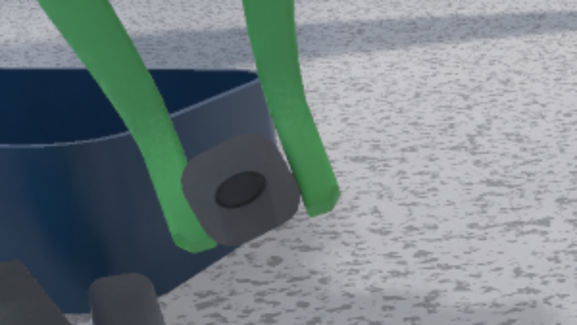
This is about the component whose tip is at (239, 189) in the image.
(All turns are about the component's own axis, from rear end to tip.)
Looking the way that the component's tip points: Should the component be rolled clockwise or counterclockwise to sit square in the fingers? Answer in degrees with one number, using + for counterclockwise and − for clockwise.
10
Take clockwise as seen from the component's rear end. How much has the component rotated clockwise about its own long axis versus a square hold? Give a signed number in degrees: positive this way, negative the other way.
10
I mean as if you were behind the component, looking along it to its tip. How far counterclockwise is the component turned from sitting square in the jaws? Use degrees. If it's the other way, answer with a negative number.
-10
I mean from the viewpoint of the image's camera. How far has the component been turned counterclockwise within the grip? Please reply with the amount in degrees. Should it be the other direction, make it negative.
10
